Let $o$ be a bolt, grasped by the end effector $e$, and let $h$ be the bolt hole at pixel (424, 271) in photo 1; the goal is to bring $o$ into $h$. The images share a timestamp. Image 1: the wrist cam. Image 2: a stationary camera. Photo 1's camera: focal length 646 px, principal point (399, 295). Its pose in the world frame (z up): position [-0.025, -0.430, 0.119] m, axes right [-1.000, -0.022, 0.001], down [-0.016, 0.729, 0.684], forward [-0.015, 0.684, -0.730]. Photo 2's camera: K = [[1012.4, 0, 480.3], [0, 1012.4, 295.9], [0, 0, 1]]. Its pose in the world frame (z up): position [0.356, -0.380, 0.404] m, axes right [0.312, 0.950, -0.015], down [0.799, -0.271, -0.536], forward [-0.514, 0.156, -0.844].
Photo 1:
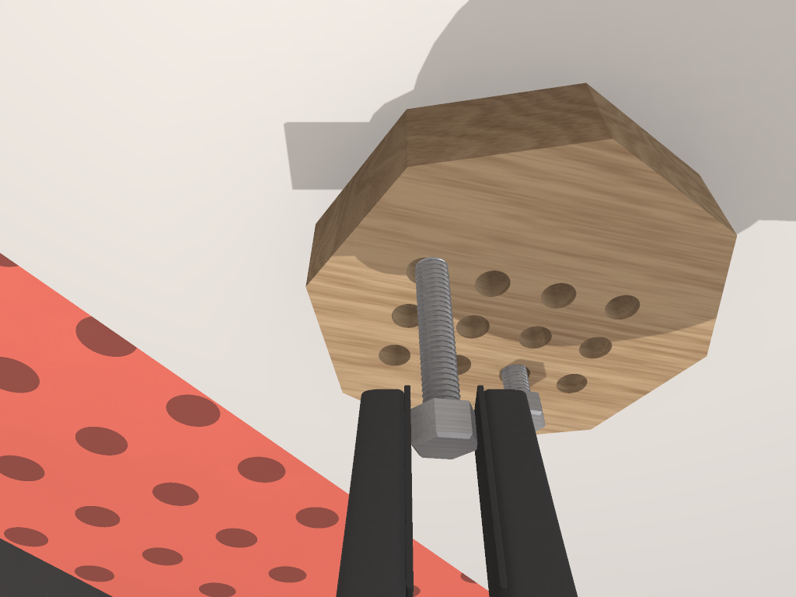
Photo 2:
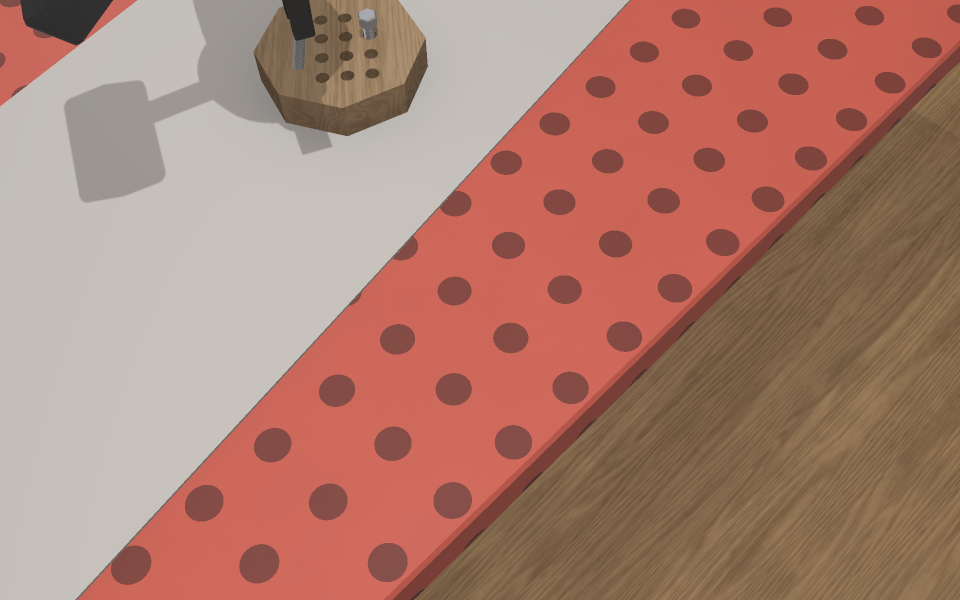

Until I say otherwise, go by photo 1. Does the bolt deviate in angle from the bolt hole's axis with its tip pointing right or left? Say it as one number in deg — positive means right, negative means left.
-1.0

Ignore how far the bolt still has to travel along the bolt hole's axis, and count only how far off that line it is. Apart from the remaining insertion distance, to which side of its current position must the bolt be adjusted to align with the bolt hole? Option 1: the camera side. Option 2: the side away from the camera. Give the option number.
2

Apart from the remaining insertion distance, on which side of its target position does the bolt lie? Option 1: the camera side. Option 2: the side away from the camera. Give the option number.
1

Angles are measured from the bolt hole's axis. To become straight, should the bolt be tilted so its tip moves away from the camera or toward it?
It should be tilted so its tip moves away from the camera.
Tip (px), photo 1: (431, 266)
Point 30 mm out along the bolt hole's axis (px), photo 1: (429, 389)
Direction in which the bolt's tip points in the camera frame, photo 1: [-0.03, -0.82, 0.57]
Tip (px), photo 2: (298, 66)
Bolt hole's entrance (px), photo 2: (322, 77)
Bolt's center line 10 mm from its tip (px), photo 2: (298, 51)
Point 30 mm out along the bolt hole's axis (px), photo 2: (313, 34)
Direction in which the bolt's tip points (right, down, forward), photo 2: [-0.17, 0.61, 0.77]
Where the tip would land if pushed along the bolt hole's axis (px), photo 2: (301, 82)
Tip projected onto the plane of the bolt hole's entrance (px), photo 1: (429, 228)
